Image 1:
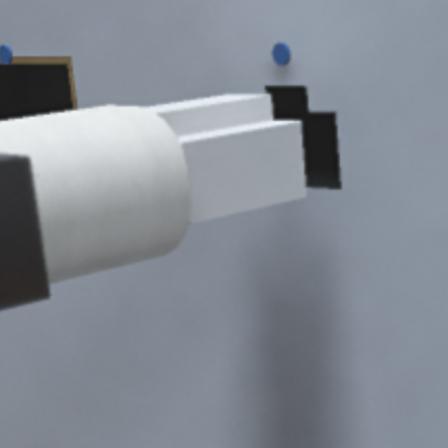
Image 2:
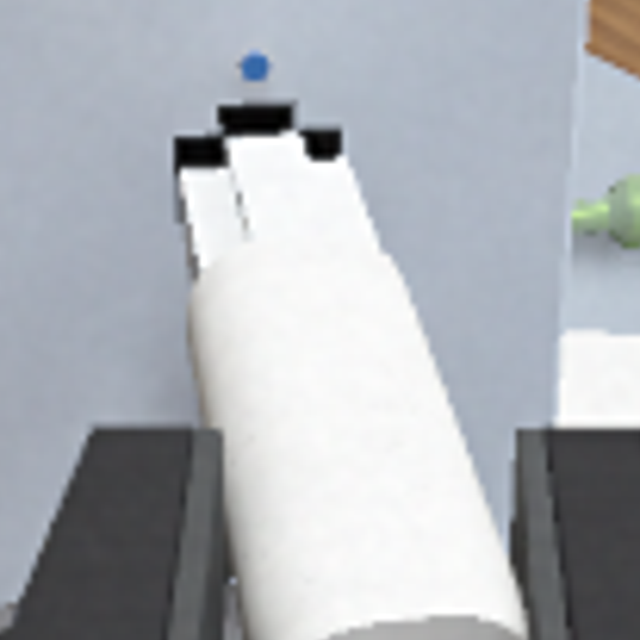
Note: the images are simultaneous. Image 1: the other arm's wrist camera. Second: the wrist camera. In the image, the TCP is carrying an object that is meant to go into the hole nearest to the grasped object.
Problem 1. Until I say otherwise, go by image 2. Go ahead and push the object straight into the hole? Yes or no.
Yes. It's lined up and straight, so slide it straight in.
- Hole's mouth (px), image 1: (291, 148)
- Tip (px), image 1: (257, 156)
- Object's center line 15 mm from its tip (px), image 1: (135, 181)
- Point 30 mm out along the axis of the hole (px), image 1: (31, 200)
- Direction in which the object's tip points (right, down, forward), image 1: [0.61, -0.31, 0.73]
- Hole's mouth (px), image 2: (258, 175)
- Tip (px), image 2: (265, 206)
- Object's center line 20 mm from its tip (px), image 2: (307, 358)
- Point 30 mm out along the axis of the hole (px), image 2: (310, 409)
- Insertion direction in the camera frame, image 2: [-0.15, -0.59, 0.79]
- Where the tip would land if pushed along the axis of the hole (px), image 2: (258, 177)
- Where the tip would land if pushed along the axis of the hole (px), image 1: (291, 150)
